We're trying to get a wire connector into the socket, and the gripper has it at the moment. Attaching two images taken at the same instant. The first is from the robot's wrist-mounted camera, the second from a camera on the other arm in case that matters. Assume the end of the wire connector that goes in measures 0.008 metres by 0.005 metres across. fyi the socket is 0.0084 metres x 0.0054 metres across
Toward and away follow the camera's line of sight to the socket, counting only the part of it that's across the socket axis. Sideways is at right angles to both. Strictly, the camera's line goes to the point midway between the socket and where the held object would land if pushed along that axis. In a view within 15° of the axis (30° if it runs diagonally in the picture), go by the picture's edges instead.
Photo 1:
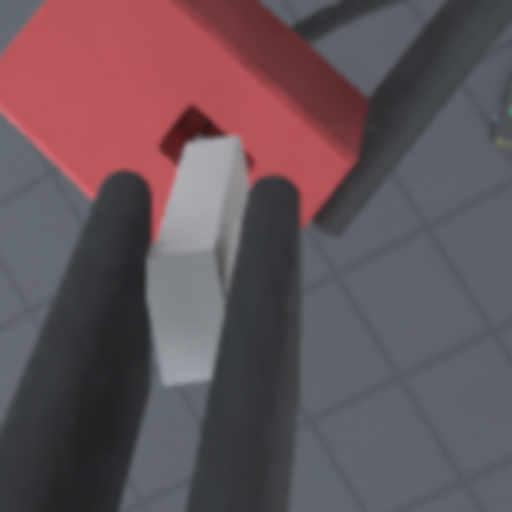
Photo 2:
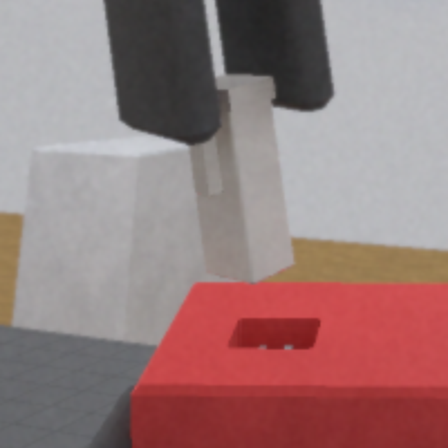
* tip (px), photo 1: (220,181)
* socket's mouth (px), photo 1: (206,154)
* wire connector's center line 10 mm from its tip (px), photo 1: (204,251)
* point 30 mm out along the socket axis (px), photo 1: (124,303)
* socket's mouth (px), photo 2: (275,332)
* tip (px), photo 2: (249,269)
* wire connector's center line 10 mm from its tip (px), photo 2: (235,164)
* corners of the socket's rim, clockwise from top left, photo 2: (239,317), (322,318), (313,349), (225,348)
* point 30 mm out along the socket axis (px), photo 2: (271,30)
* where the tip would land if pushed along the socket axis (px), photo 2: (250,343)
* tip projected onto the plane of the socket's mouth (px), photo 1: (234,153)

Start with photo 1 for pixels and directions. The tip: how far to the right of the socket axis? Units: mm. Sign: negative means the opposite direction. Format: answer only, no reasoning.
2.3

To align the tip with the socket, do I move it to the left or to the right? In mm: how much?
2.3 mm left

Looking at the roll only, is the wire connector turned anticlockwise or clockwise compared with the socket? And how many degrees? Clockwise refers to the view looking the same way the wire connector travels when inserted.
41° clockwise

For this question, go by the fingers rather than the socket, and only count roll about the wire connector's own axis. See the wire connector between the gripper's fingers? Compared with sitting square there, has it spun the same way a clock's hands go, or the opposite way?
It has spun the opposite way to a clock's hands, by 11°.

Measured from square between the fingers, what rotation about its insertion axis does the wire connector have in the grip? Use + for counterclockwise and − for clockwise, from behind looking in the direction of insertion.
11°

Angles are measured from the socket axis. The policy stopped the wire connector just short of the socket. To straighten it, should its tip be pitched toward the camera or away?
Its tip should be pitched away from the camera.

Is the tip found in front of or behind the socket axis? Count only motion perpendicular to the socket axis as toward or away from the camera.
in front

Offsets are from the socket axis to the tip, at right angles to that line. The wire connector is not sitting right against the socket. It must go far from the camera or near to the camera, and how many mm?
Far from the camera, by 1.5 mm.

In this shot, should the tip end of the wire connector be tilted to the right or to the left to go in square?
It should be tilted to the right.

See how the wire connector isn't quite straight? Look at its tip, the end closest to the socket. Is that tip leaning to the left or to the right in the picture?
Left
